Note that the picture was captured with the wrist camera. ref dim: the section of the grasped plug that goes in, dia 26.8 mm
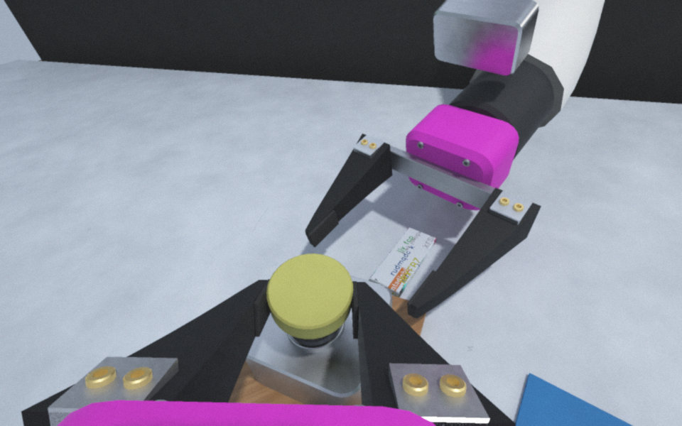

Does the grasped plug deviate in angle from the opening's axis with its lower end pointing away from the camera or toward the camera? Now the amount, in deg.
away, 6°
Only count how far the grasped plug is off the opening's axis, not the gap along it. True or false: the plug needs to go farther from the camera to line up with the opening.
True
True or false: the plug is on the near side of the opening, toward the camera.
True
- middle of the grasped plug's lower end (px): (313, 318)
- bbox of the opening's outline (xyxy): [288, 297, 341, 345]
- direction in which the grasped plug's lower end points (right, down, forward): [-0.01, 0.70, 0.71]
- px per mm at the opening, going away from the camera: 1.7
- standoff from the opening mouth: 4.3 mm
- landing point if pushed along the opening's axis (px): (314, 323)
